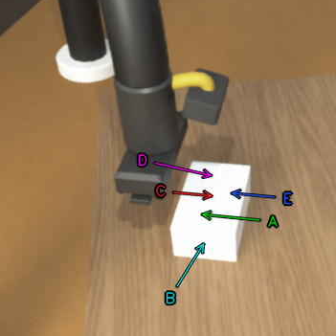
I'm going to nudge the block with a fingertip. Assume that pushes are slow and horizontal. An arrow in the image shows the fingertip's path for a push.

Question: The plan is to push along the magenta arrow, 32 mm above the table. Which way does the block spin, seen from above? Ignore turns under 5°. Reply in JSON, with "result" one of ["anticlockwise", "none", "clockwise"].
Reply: {"result": "clockwise"}
